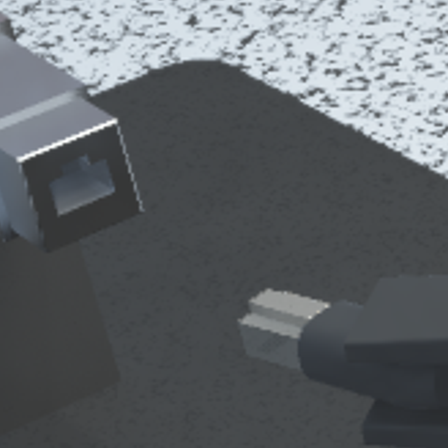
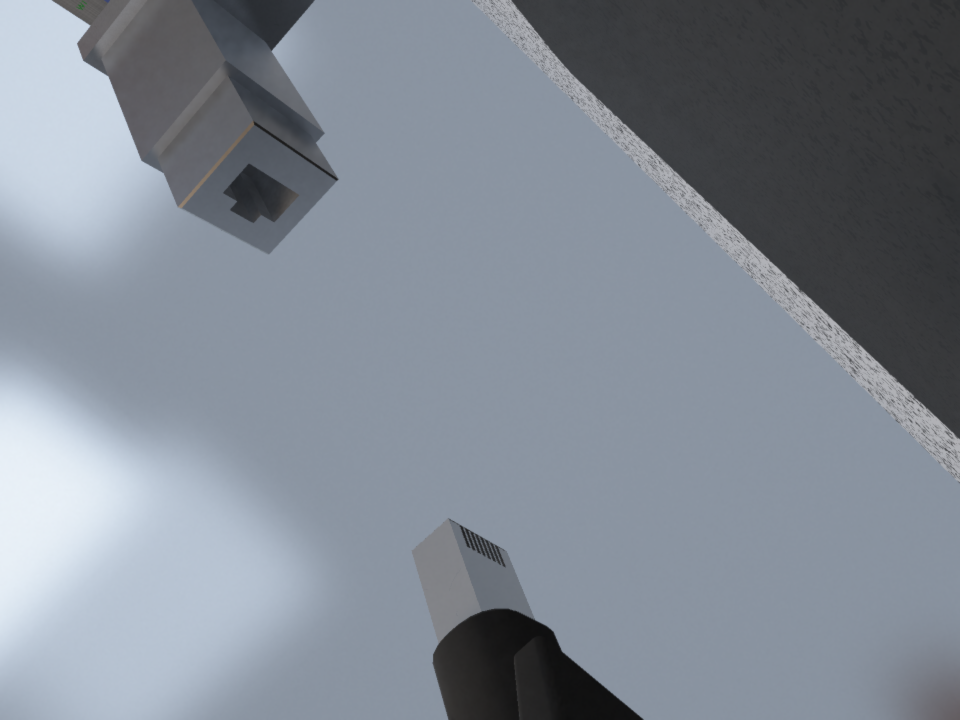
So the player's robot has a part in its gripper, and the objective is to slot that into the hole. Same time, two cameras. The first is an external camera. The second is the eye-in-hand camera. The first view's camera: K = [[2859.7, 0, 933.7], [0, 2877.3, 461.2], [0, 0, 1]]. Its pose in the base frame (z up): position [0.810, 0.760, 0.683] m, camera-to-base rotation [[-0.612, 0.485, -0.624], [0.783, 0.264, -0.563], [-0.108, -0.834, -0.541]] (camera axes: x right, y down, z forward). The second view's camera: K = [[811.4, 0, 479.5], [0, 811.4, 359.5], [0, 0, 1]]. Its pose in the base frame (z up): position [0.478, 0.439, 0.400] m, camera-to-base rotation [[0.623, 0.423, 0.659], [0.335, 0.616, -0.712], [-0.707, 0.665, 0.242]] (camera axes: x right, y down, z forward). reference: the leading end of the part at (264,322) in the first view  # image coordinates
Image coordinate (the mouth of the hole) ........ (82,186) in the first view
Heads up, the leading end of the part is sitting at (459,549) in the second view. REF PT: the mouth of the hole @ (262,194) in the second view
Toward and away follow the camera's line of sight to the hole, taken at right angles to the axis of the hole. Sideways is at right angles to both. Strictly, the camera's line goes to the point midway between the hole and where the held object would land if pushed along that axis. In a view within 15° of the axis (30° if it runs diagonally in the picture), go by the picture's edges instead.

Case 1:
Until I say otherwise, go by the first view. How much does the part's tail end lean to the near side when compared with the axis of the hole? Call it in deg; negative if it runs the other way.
-11
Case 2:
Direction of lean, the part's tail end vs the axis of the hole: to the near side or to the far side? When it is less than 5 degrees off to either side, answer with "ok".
Far side
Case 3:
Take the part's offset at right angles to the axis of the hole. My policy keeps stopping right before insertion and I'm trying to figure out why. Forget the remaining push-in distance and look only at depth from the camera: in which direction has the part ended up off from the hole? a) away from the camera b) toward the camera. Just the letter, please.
b
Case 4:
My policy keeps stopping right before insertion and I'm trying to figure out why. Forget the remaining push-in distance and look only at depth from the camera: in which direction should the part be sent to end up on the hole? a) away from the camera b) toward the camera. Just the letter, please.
a
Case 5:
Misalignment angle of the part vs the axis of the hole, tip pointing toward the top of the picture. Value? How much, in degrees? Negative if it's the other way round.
-13
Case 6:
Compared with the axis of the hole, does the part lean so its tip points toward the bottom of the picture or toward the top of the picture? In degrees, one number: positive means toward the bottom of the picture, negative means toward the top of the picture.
13
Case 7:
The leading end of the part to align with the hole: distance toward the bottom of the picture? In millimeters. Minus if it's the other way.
-2
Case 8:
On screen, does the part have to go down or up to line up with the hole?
Up
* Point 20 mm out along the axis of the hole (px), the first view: (128,217)
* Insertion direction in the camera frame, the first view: [-0.65, -0.35, 0.68]
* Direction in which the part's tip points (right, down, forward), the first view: [-0.84, -0.23, 0.49]
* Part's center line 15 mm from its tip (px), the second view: (494,646)
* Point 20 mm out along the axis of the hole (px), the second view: (298,262)
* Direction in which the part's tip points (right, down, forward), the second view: [-0.28, -0.56, 0.78]
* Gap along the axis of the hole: 78 mm
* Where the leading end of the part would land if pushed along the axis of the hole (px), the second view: (274,201)
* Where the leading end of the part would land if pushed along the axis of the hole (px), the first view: (68,192)
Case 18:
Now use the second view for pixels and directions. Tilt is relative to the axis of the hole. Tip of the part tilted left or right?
Right
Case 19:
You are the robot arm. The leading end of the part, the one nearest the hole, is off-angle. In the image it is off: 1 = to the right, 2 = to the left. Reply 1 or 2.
1
